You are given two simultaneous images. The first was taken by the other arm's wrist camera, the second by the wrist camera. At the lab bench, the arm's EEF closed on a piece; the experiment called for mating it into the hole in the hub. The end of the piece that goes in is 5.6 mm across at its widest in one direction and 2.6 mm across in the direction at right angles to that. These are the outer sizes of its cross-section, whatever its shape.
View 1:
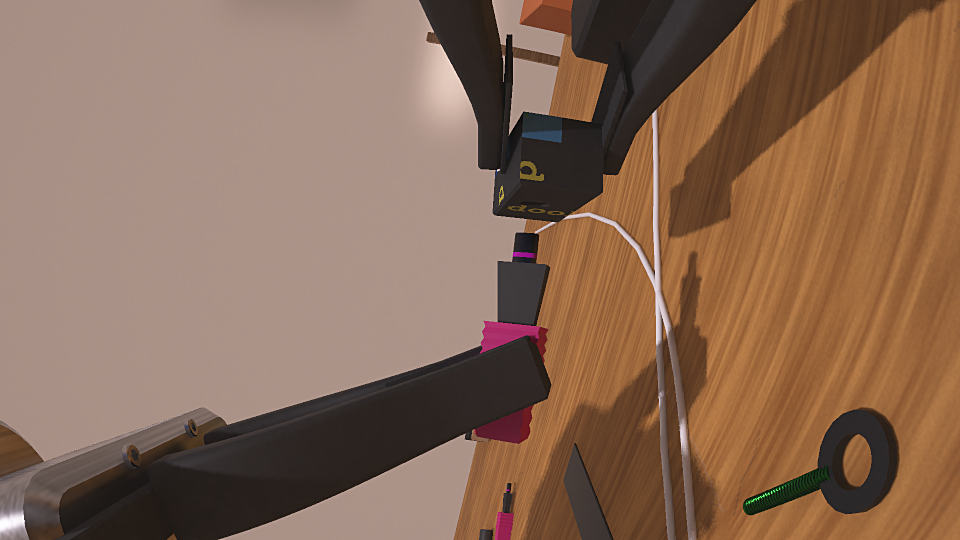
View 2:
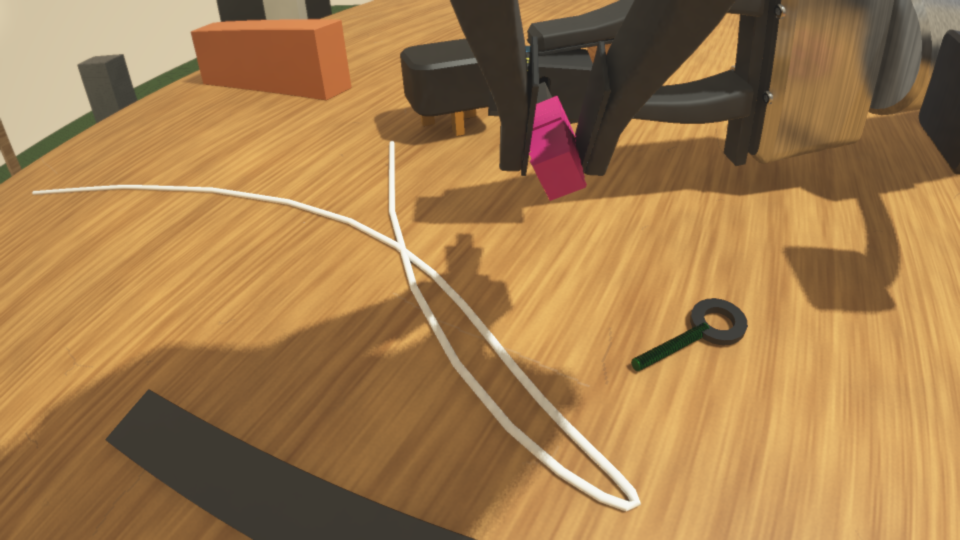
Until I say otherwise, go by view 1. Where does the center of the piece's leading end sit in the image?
(527, 234)

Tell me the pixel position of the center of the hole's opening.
(534, 204)

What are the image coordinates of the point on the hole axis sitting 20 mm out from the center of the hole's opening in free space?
(529, 292)

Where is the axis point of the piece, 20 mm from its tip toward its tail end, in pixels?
(517, 322)

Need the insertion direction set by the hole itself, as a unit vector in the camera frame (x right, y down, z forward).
[0.07, -0.99, 0.12]

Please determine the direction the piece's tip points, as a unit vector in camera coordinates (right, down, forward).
[0.12, -0.98, 0.13]

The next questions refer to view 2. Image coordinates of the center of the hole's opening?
(543, 86)

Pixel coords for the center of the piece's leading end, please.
(544, 92)

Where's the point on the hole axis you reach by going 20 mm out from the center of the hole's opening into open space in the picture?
(548, 118)

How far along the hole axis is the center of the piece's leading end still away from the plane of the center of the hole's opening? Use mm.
6.9 mm

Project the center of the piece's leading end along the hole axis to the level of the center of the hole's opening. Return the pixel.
(542, 82)

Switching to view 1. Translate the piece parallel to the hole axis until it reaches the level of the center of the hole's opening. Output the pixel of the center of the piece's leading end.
(529, 204)

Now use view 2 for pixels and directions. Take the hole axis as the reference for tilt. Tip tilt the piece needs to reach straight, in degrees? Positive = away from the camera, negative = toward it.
-3.0°

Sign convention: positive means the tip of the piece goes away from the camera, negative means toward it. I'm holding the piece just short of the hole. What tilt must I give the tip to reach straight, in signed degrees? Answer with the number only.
-3.0

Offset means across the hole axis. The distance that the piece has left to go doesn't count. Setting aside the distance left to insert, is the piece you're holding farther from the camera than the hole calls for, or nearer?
Nearer

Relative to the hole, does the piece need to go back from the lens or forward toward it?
Back from the lens, 1.3 mm.

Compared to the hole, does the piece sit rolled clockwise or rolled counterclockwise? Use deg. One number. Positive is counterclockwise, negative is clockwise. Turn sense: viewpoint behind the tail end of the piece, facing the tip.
27.8

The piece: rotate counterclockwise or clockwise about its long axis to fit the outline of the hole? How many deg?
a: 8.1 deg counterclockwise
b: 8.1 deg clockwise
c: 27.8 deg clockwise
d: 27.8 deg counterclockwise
c

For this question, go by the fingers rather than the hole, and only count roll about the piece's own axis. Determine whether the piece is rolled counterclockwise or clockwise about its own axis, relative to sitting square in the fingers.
Counterclockwise

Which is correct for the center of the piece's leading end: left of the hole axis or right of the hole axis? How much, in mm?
0.2 mm left

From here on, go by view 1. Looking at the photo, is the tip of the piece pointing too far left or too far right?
It's pointing too far right.

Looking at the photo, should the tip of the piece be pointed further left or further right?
It should be pointed further left.
